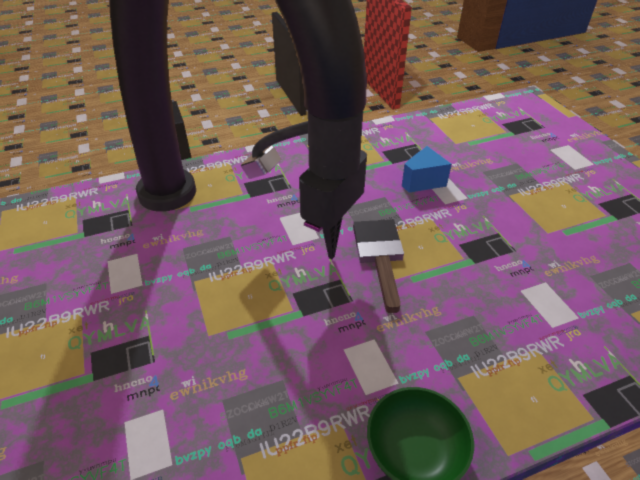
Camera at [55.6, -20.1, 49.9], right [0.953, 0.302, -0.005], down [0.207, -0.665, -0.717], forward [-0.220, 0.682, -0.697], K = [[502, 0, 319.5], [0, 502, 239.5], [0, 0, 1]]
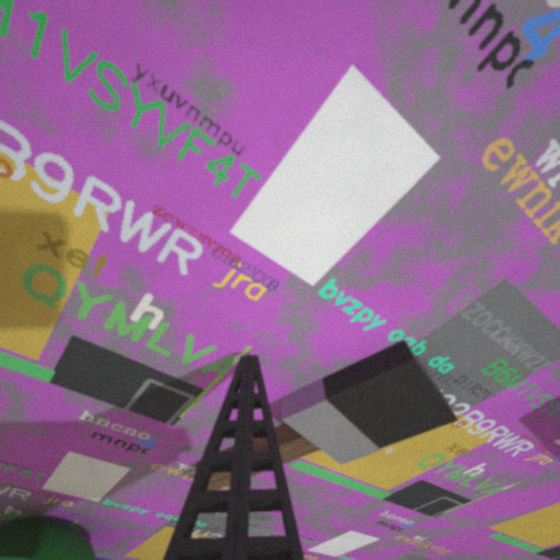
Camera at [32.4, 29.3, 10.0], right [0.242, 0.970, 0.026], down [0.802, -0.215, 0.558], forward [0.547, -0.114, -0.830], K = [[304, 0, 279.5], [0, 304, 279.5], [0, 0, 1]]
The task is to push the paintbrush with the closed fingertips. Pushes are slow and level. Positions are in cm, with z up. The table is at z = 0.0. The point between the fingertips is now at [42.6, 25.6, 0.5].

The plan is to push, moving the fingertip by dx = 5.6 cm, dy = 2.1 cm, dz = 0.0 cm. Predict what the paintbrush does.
It slides along with almost no turn.

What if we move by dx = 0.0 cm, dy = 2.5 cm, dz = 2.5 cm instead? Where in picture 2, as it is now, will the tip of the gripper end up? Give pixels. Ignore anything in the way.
[308, 397]

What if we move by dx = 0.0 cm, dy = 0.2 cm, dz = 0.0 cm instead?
[253, 358]
